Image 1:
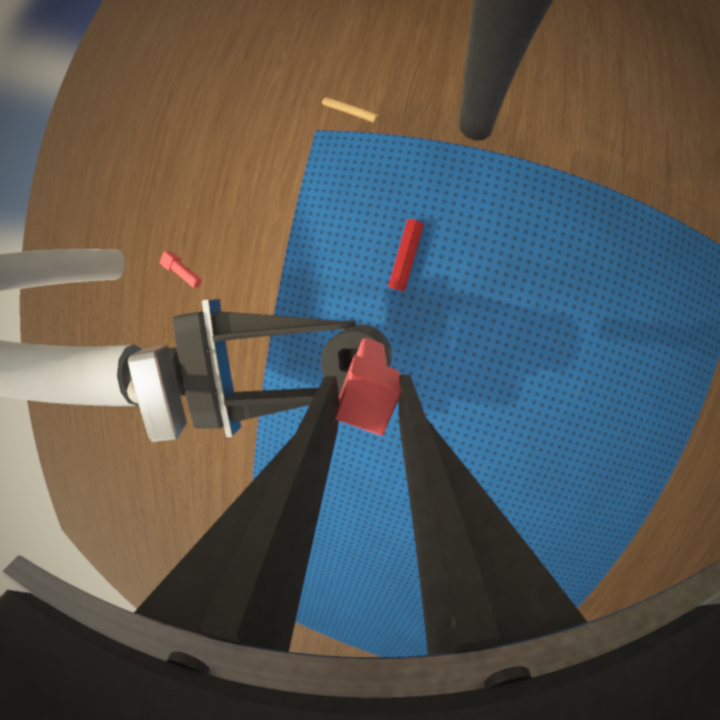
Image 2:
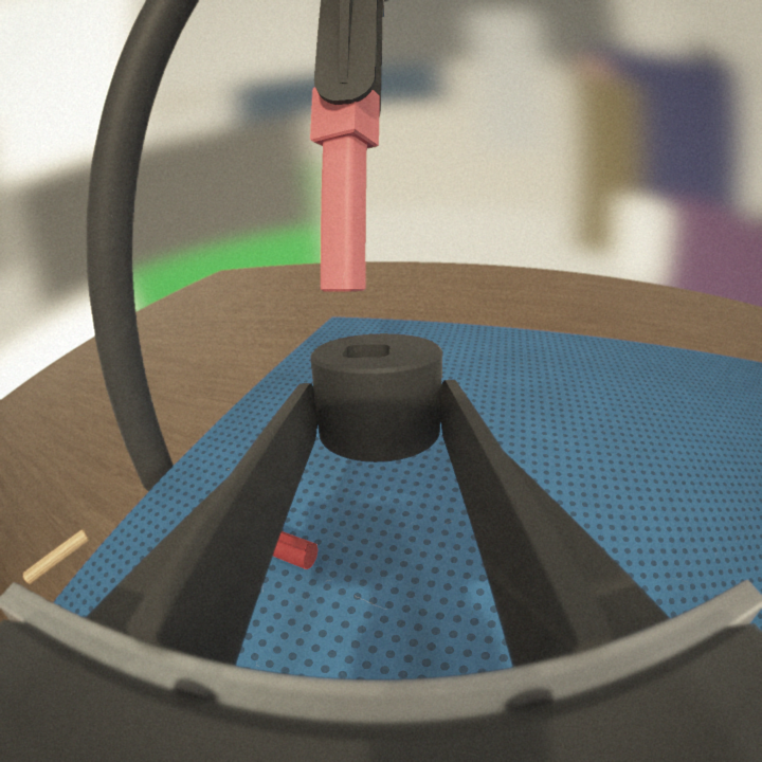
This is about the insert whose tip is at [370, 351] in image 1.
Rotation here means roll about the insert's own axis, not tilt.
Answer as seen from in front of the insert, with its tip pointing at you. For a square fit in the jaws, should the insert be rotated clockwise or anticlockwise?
Clockwise
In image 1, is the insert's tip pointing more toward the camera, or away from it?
Away
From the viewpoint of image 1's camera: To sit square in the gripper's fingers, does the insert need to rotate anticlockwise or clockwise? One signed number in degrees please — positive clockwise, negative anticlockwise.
-22.1
